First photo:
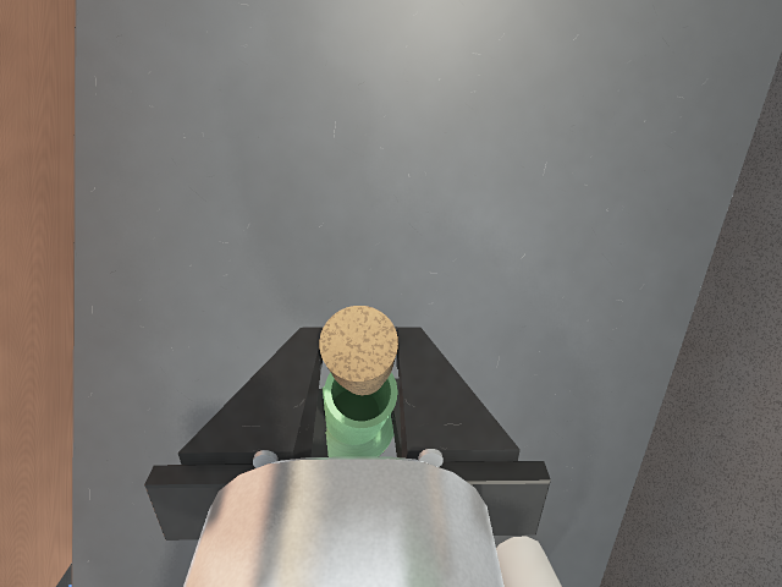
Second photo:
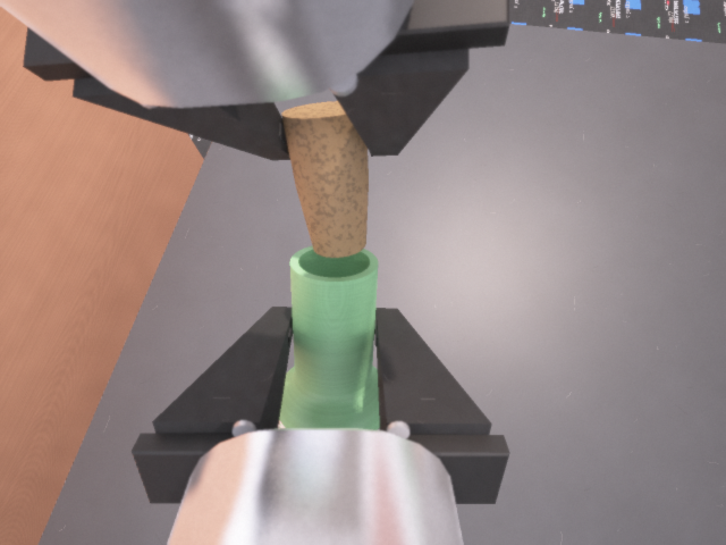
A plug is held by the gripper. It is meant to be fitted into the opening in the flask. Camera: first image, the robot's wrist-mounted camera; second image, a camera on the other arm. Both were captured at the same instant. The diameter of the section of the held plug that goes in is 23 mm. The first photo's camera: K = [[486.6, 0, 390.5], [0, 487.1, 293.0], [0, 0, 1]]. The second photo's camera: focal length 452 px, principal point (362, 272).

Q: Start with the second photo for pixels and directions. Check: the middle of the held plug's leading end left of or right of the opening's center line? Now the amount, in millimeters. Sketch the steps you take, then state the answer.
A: Tip at (339, 245), opening at (334, 260)
Gap along the axis ≈ 2.9 mm
Pushed straight in, it lands at (339, 252)
Its miss has a component of 5.2 px right
Scale that way ≈ 2.99 px/mm
Offset = 5.2 / 2.99 = 1.7 mm
=> right, 1.7 mm
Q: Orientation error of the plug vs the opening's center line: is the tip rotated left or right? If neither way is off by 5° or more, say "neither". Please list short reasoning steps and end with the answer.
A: Tip at (339, 245)
30 mm back along its center line: (329, 157)
If it were straight, that would be at (340, 155)
The difference has a component of 11.4 px left
At about 3.26 px/mm, that's 11.4 / 3.26 = 3.5 mm
Its rear end leans asin(3.5 / 30) = 7° that way, so its tip points right
=> right
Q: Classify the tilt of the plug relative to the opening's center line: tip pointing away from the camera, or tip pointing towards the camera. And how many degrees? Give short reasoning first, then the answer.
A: If it were straight, the plug would be seen about 66° from end-on
It's seen about 64° from end-on
Its rear end leans 66 - 64 = 2° towards the camera, so its tip points away from the camera
=> away, 2°
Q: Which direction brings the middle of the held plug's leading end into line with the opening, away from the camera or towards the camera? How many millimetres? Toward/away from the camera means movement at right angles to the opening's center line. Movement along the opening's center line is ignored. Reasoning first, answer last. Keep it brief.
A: The second photo: tip at (339, 245), opening at (334, 260)
The first photo: tip at (363, 372), opening at (361, 390)
Let g be the gap along the axis, d the offset away from the second photo's camera, and s the offset to the right in the second photo
s ≈ 1.7 mm
In the second photo it looks 5.4 mm out along the axis: 0.9 g + 0.43 d = 5.4
In the first photo it looks 7.1 mm out along the axis: 0.24 g + 0.87 d + 0.43 s = 7.1
Solving: g = 2.9 mm, d = 6.5 mm
=> towards, 6.5 mm
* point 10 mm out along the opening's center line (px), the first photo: (363, 384)
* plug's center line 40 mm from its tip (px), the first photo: (359, 345)
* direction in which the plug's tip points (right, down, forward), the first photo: [-0.02, 0.36, 0.93]
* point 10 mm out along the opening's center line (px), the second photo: (334, 232)
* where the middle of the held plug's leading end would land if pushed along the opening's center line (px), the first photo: (362, 374)
